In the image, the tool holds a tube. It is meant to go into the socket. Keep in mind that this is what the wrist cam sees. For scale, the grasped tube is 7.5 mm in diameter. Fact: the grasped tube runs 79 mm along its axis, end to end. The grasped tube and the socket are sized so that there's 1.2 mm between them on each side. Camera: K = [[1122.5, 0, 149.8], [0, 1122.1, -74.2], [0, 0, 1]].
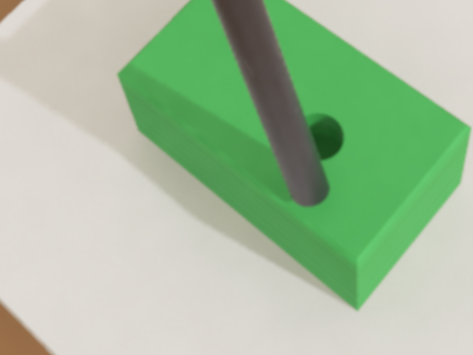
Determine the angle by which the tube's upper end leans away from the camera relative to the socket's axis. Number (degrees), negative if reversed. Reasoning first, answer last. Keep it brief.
If it were straight, the tube would be seen about 22° from end-on
It's seen about 34° from end-on
Its upper end leans 34 - 22 = 12° away from the camera, so its tip points toward the camera
Answer: 12

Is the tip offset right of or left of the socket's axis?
left

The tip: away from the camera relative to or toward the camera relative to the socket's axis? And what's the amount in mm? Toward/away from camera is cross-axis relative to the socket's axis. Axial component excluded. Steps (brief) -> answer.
Tip at (309, 189), socket at (318, 136)
Gap along the axis ≈ 2.3 mm
Pushed straight in, it lands at (310, 193)
Its miss has a component of 56.7 px toward the camera
Scale that way ≈ 5.03 px/mm
Offset = 56.7 / 5.03 = 11.3 mm
Answer: 11.3 mm toward

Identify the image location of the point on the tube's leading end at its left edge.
(289, 191)

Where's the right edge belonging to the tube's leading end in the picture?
(329, 186)

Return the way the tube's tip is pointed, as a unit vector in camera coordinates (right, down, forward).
[0.30, 0.69, 0.66]

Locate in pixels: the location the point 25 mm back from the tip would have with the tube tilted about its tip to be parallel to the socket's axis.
(304, 132)
